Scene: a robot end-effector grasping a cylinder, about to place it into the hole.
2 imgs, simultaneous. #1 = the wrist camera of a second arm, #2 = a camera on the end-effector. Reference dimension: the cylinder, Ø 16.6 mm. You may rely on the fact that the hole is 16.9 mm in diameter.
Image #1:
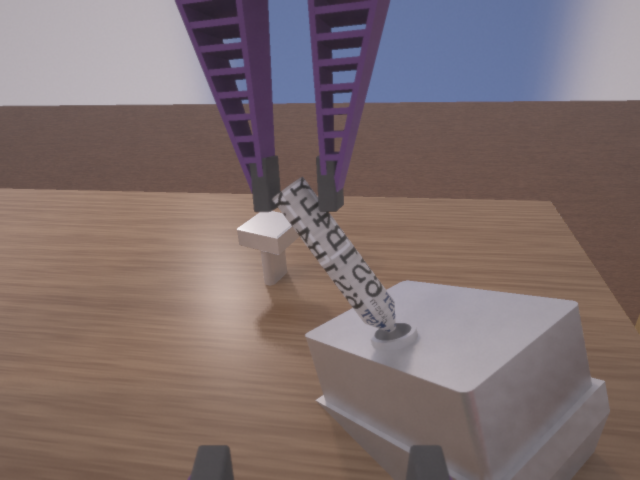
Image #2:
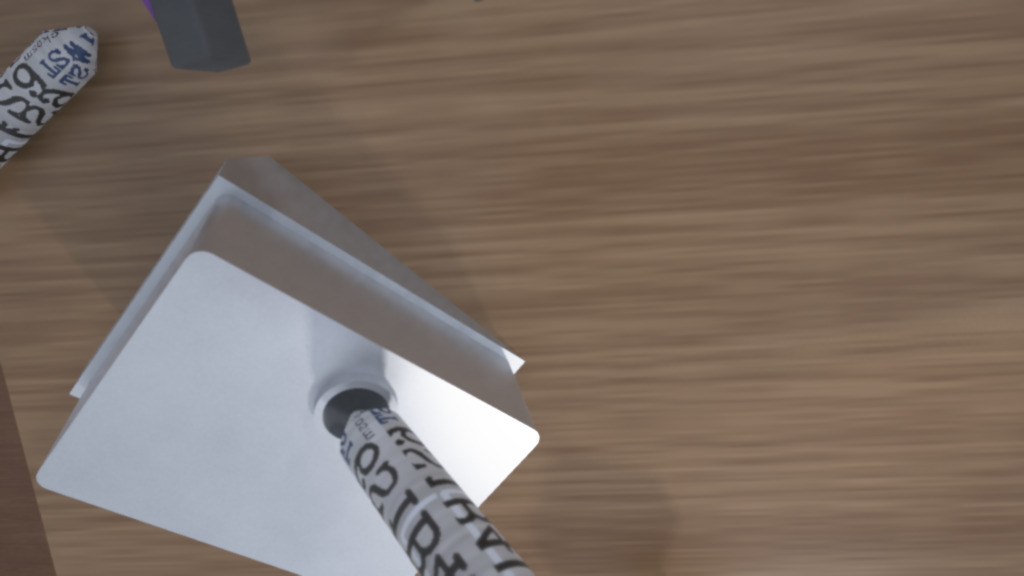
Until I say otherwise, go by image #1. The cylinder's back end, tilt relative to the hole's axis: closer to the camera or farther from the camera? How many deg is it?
farther, 4°
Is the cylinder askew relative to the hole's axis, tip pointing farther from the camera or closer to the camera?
closer
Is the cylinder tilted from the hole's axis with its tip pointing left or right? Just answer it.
right
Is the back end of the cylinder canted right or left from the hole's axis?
left
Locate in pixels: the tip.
[392, 329]
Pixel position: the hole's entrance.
[392, 331]
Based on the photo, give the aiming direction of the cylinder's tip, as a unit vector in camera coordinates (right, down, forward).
[0.59, 0.80, 0.08]
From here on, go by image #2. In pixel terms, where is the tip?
[356, 417]
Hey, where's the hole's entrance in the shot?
[356, 415]
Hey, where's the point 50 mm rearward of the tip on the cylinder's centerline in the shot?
[455, 548]
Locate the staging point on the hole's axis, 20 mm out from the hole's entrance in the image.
[358, 469]
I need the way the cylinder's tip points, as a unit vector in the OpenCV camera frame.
[-0.56, -0.37, 0.74]
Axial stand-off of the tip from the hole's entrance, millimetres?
0.9 mm
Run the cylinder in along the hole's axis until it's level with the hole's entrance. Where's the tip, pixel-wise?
[356, 415]
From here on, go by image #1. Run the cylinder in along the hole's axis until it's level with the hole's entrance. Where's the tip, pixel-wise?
[392, 331]
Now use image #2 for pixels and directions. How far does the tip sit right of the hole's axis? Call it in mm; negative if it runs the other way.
0.0
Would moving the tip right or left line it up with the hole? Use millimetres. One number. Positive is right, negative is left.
0.0
